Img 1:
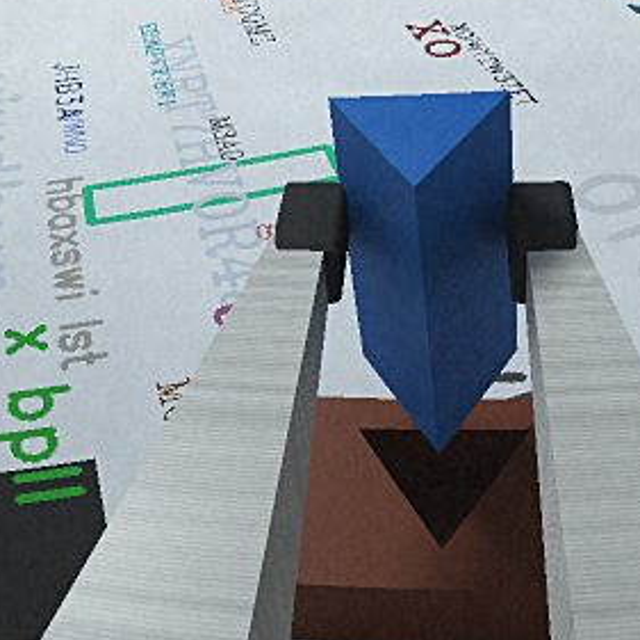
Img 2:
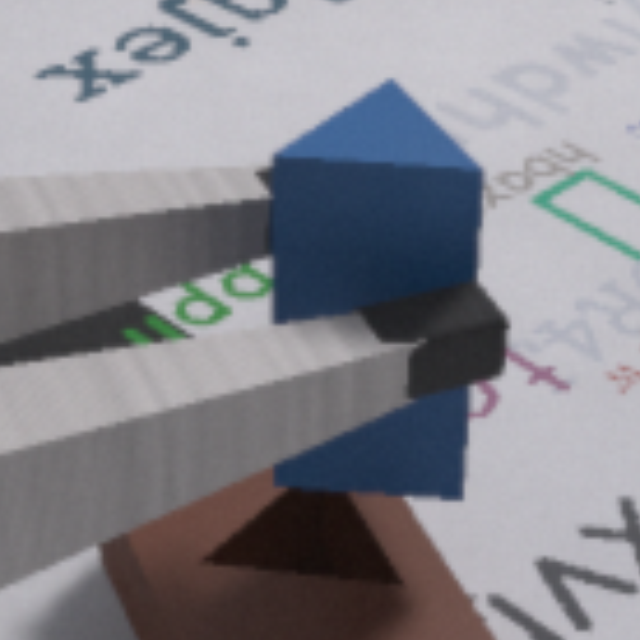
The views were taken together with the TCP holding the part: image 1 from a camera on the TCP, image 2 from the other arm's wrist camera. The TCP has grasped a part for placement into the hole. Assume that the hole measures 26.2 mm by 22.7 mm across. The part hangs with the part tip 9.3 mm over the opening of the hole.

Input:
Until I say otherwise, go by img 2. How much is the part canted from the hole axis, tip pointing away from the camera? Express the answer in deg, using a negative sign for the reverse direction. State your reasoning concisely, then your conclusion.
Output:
If it were straight, the part would be seen about 49° from end-on
It's seen about 52° from end-on
Its top leans 52 - 49 = 3° away from the camera, so its tip points towards the camera
Answer: -3
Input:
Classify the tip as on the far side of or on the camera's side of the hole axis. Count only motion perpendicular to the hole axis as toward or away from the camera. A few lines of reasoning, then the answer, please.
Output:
Img 2: tip at (373, 459), hole at (309, 533)
Img 1: tip at (439, 384), hole at (443, 467)
Let g be the gap along the axis, d the offset away from img 2's camera, and s the offset to the right in img 2
s ≈ 7.6 mm
In img 2 it looks 9.5 mm out along the axis: 0.73 g + 0.68 d - 0.01 s = 9.5
In img 1 it looks -0.4 mm across the axis (right is positive): -0.9 d + 0.44 s = -0.4
Solving: g = 9.2 mm, d = 4.2 mm
Answer: far side
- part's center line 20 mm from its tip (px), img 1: (431, 286)
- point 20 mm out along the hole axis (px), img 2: (313, 412)
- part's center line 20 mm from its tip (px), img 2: (377, 328)
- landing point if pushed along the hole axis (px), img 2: (370, 513)
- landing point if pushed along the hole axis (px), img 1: (440, 424)
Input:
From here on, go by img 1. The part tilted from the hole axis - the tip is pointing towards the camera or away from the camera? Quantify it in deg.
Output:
0 degrees
